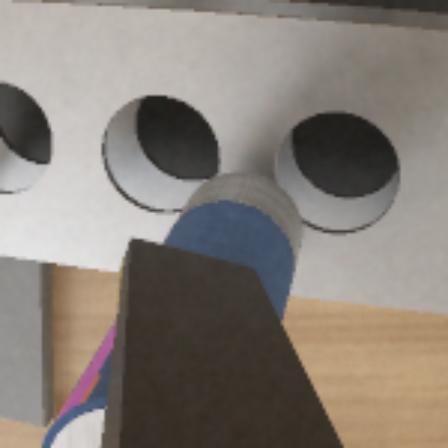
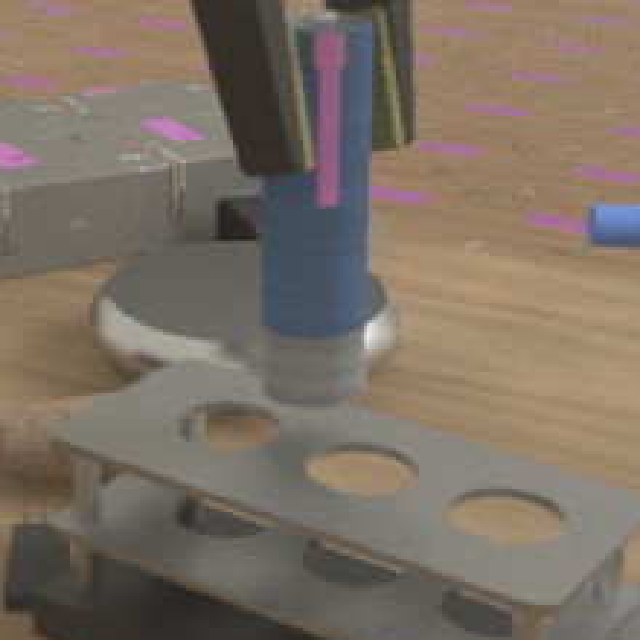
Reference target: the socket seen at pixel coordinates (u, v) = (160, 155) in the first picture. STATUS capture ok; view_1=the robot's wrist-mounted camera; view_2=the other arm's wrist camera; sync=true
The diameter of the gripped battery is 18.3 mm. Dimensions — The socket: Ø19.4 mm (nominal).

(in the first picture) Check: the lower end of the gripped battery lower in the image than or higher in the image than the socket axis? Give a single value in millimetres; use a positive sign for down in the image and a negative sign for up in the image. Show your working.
Tip at (242, 229), socket at (160, 155)
Gap along the axis ≈ 7.7 mm
Pushed straight in, it lands at (251, 212)
Its miss has a component of 49.0 px down in the image
Scale that way ≈ 6.08 px/mm
Offset = 49.0 / 6.08 = 8.1 mm
=> 8.1
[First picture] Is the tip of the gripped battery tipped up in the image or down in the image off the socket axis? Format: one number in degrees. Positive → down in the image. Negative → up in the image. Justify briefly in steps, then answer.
Tip at (242, 229)
10 mm back along its center line: (231, 255)
If it were straight, that would be at (227, 253)
The difference has a component of 1.0 px down in the image
At about 6.64 px/mm, that's 1.0 / 6.64 = 0.2 mm
Its rear end leans asin(0.2 / 10) = 1° that way, so its tip points up in the image
=> -1
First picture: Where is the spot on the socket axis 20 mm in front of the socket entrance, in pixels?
(120, 194)
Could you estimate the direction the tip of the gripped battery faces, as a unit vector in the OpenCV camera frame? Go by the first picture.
[0.24, -0.29, 0.93]
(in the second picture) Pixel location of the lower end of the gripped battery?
(312, 390)
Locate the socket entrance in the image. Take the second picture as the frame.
(361, 467)
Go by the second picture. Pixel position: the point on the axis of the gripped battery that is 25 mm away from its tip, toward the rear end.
(314, 255)
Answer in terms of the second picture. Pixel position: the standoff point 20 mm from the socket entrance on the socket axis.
(369, 362)
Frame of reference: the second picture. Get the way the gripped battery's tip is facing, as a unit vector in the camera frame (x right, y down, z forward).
[0.01, 0.91, 0.42]
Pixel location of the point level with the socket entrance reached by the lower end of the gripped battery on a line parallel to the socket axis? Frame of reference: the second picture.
(310, 428)
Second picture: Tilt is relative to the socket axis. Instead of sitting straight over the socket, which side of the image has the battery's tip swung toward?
Right
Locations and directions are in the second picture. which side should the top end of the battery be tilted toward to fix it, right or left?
right
